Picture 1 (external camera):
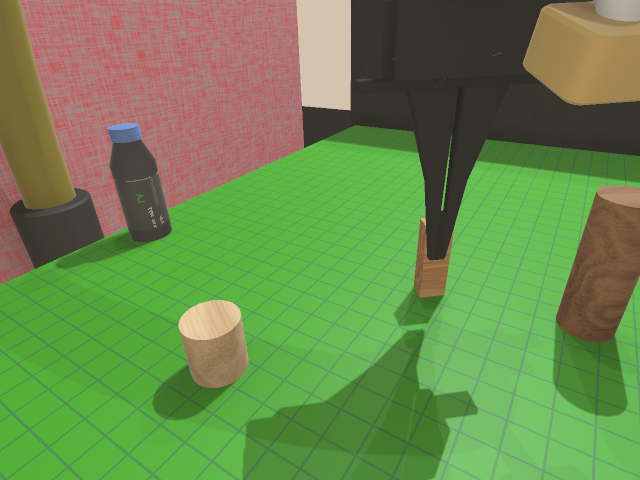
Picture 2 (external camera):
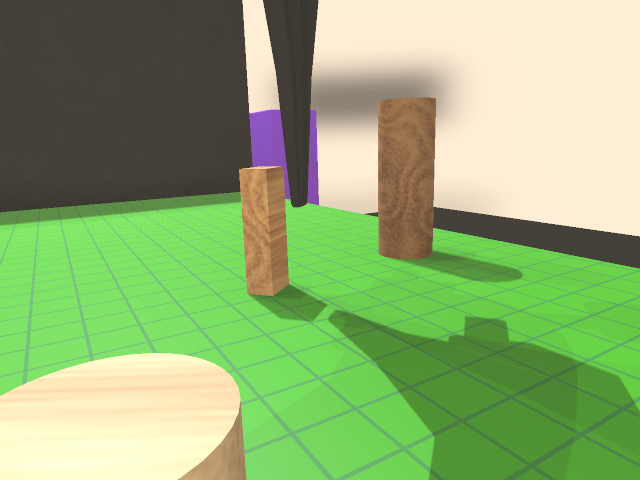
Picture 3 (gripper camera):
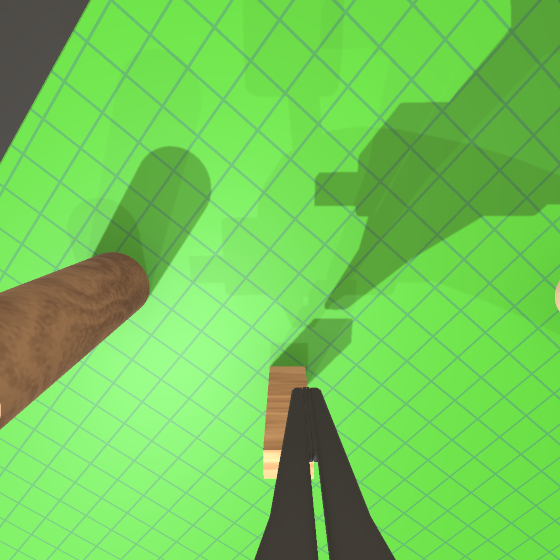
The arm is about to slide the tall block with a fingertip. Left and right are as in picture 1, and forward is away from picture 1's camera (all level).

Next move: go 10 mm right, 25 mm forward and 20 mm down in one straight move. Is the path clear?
No.
